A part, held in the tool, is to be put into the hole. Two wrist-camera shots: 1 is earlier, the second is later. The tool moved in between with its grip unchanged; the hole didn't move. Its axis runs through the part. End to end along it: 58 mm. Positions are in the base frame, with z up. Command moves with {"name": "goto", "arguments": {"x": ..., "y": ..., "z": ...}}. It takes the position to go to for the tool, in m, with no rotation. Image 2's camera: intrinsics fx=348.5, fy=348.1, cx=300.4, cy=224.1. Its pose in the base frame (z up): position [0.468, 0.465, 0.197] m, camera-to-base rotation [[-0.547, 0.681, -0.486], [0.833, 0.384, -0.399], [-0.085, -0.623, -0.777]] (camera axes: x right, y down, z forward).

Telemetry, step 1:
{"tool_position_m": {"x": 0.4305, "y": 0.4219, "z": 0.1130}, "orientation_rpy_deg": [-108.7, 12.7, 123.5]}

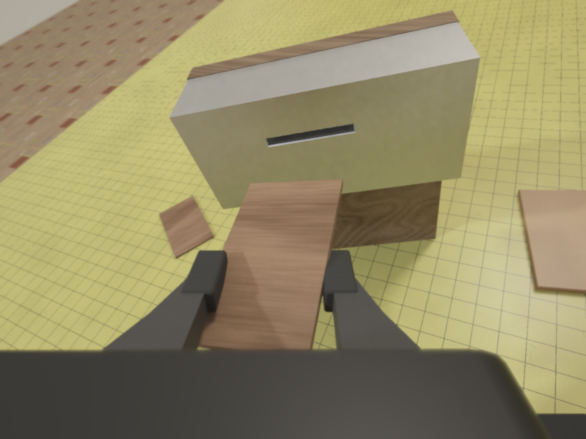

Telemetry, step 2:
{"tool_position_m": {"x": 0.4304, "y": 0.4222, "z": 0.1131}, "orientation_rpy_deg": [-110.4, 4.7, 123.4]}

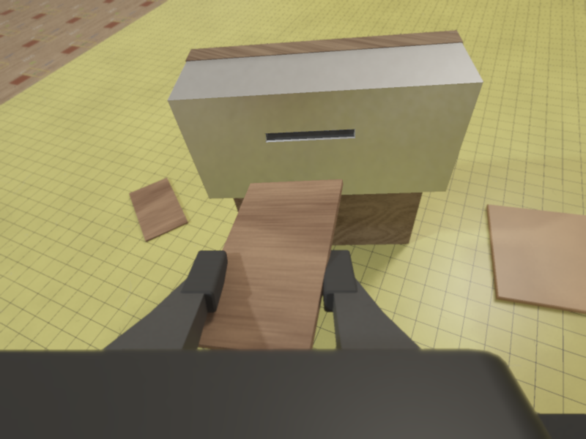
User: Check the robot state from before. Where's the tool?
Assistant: {"x": 0.4304, "y": 0.4222, "z": 0.1131}

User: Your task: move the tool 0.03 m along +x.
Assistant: {"name": "goto", "arguments": {"x": 0.4604, "y": 0.4222, "z": 0.1131}}
